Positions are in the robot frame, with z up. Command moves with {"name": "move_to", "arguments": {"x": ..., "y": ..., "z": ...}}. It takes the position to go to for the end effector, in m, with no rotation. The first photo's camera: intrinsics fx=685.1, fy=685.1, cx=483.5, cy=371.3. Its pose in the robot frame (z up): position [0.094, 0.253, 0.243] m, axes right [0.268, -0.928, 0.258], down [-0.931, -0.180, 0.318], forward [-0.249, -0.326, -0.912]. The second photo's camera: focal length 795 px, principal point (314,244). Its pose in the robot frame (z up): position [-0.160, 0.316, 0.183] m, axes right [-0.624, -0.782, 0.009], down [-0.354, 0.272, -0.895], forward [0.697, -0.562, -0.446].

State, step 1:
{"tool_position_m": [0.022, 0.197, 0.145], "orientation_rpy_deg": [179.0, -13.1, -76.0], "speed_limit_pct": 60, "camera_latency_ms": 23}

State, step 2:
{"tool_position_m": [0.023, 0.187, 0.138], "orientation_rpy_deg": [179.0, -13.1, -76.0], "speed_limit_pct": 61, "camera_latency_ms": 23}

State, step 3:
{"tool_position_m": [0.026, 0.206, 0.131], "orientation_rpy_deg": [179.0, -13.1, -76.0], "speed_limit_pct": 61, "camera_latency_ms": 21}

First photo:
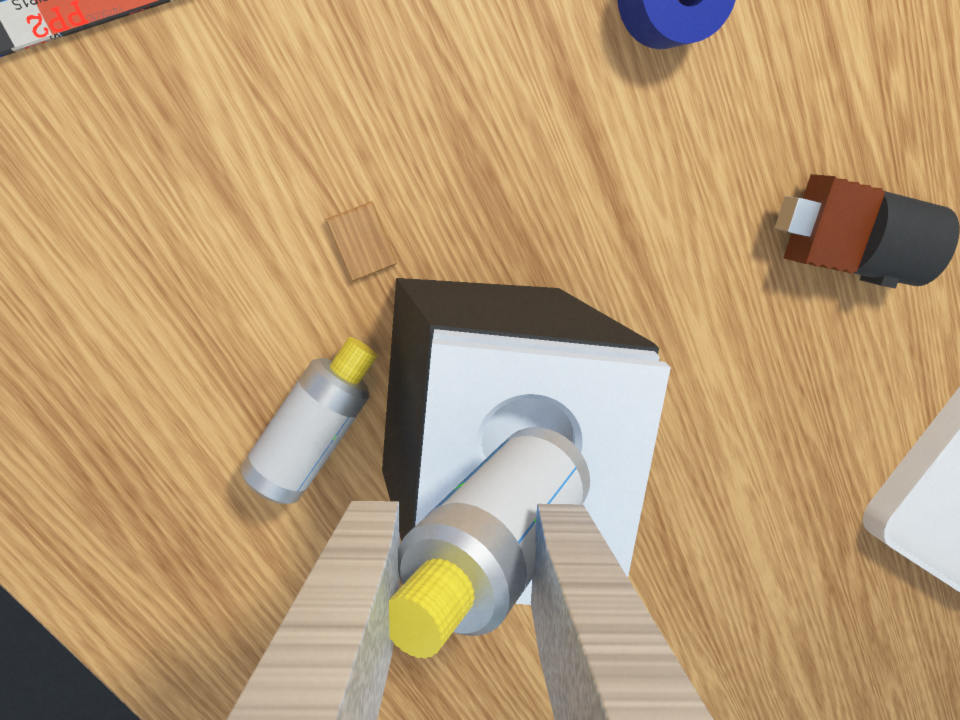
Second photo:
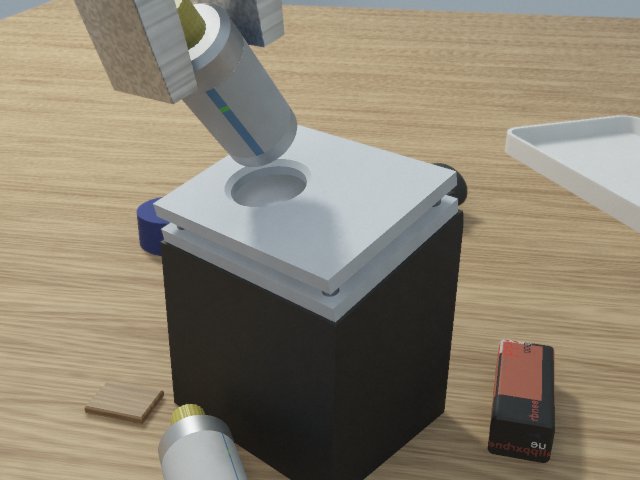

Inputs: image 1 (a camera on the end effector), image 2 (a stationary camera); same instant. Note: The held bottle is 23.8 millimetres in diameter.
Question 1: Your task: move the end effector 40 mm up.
{"name": "move_to", "arguments": {"x": 0.026, "y": 0.206, "z": 0.171}}
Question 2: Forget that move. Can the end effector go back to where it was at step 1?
{"name": "move_to", "arguments": {"x": 0.022, "y": 0.197, "z": 0.145}}
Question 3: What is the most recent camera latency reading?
21 ms
